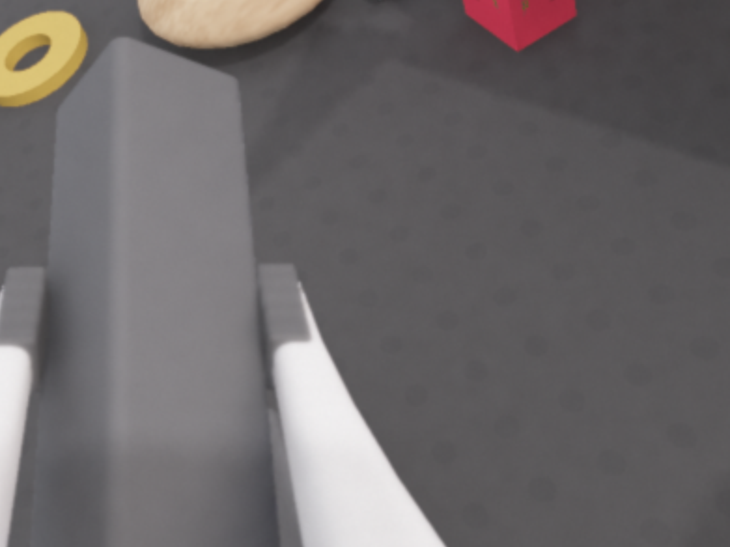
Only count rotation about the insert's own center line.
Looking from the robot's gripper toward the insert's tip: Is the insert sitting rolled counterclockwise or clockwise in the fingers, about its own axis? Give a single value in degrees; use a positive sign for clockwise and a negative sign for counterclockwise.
+30.2
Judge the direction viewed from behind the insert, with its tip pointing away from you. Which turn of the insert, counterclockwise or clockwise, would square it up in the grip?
counterclockwise
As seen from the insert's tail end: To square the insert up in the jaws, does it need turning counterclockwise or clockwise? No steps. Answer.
counterclockwise
